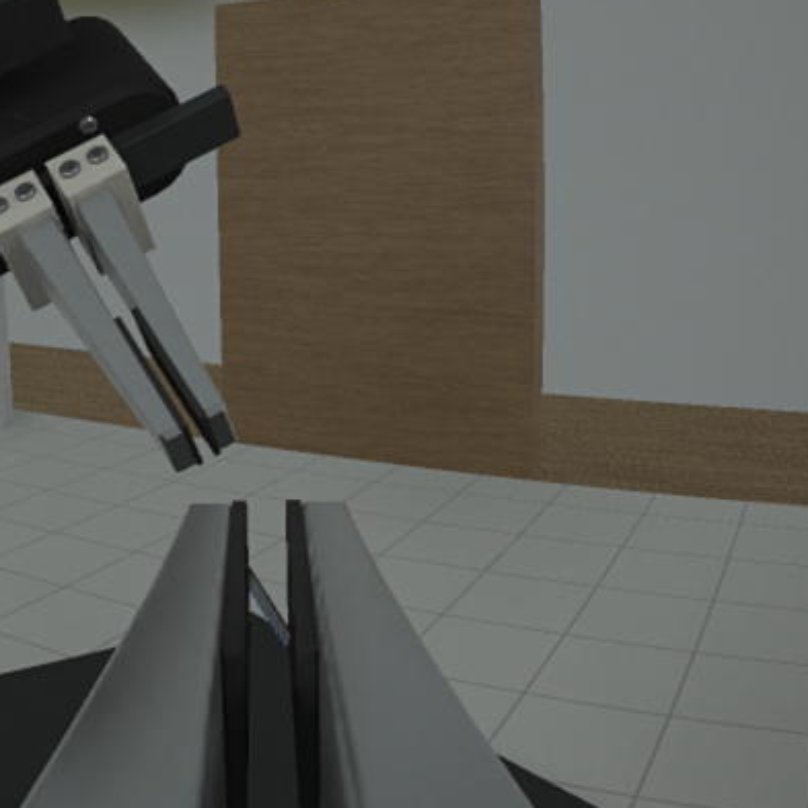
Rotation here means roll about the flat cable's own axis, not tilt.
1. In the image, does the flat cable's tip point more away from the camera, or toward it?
away
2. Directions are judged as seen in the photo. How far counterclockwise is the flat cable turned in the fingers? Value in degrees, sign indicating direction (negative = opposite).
30
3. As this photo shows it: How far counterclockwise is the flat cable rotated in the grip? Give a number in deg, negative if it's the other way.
30
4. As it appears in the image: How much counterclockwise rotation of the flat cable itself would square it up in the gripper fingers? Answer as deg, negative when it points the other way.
-30
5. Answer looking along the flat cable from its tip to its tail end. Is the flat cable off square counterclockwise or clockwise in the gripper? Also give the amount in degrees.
30° clockwise
